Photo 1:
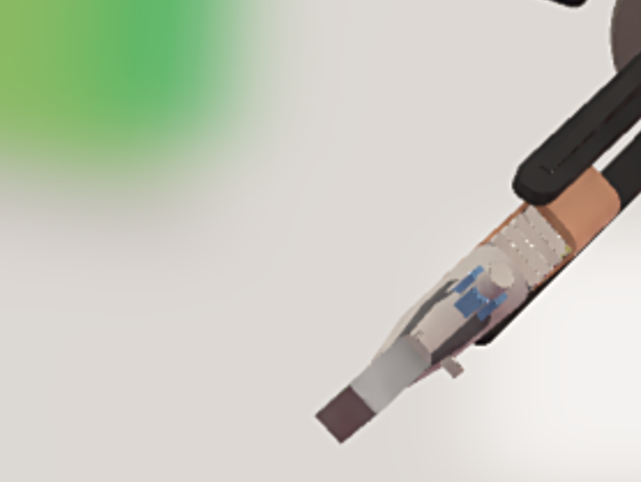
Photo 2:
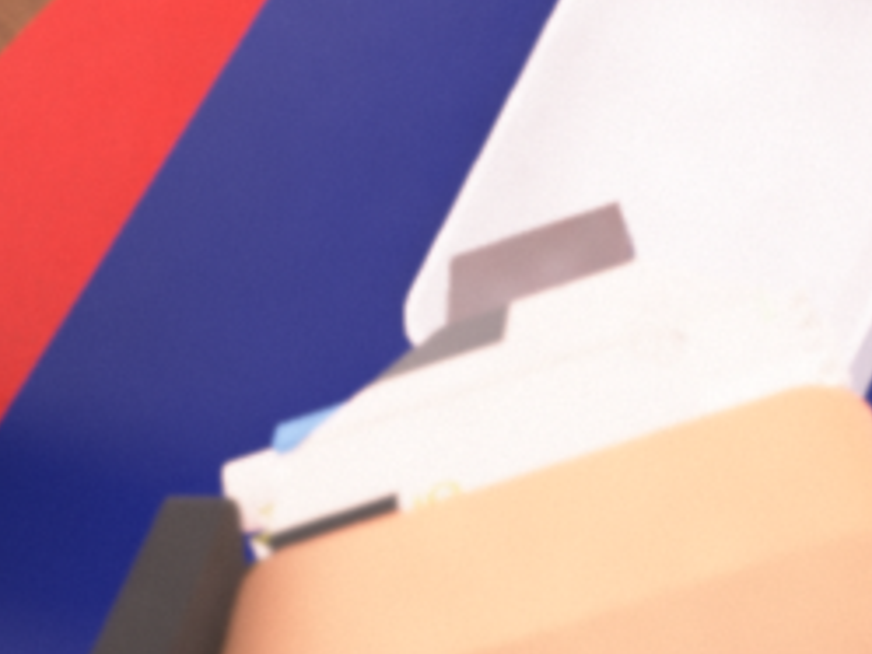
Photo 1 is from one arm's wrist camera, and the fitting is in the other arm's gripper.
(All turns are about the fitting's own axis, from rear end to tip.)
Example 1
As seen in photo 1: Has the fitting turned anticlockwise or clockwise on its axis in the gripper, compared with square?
clockwise

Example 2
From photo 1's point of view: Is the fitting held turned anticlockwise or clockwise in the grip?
clockwise

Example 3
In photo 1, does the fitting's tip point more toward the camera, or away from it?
toward
